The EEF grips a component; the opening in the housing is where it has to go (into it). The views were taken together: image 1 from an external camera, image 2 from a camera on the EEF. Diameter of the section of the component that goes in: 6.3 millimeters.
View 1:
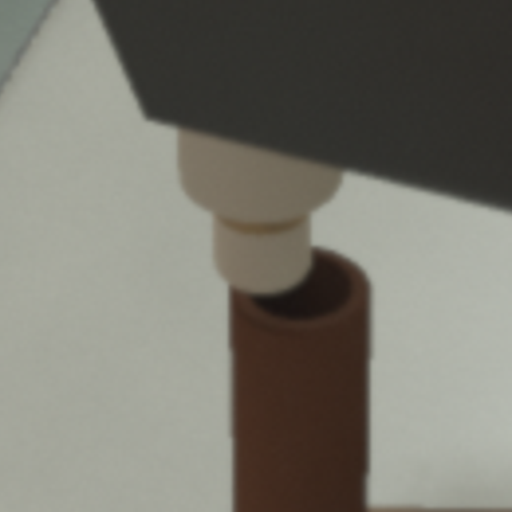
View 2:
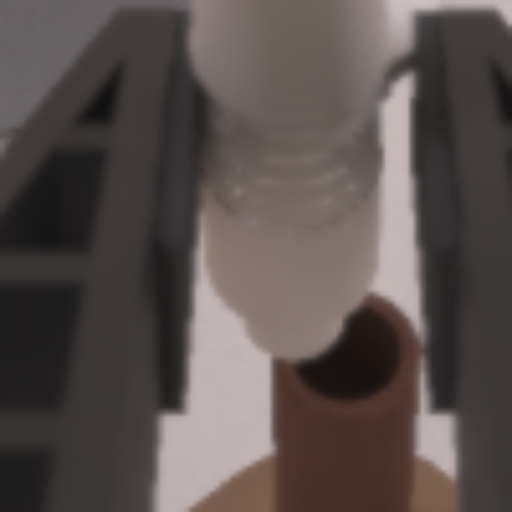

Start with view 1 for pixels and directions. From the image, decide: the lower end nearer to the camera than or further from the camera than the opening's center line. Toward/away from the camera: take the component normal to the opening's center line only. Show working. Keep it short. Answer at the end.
View 1: lower end at [262, 263], opening at [300, 286]
View 2: lower end at [292, 316], opening at [346, 351]
Let g be the gap along the axis, d the offset away from view 1's camera, and s the offset to the right in view 1
s ≈ -2.5 mm
In view 1 it looks 1.5 mm out along the axis: 0.77 g + 0.64 d = 1.5
In view 2 it looks -3.4 mm across the axis (right is positive): 0.73 d + 0.69 s = -3.4
Solving: g = 3.9 mm, d = -2.3 mm
Final answer: nearer

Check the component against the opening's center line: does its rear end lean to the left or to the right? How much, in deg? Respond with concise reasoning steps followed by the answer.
Lower end at [262, 263]
10 mm back along its center line: [260, 141]
If it were straight, that would be at [260, 141]
The difference has a component of 0.0 px to the left
At about 15.94 px/mm, that's 0.0 / 15.94 = 0.0 mm
Its rear end leans asin(0.0 / 10) = 0° that way
Final answer: 0 deg

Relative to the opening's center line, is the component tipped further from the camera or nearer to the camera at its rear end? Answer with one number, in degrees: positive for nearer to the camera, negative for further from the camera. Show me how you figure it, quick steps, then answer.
If it were straight, the component would be seen about 51° from end-on
It's seen about 51° from end-on
Its rear end leans 51 - 51 = 0°
Final answer: 0

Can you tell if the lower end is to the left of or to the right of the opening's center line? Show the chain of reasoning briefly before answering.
Lower end at [262, 263], opening at [300, 286]
Gap along the axis ≈ 3.9 mm
Pushed straight in, it lands at [262, 309]
Its miss has a component of 37.4 px to the left
Scale that way ≈ 15.17 px/mm
Offset = 37.4 / 15.17 = 2.5 mm
Final answer: left
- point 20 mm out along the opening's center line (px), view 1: [299, 40]
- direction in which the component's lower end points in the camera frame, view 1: [-0.01, 0.73, 0.69]
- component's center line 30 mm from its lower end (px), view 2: [290, 41]
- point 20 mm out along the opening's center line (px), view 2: [350, 182]
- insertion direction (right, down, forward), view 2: [0.00, 0.65, 0.76]
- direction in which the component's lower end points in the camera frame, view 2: [0.00, 0.65, 0.76]
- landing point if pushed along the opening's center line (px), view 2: [292, 347]

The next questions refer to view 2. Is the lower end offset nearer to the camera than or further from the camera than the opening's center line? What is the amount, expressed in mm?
further, 0.3 mm
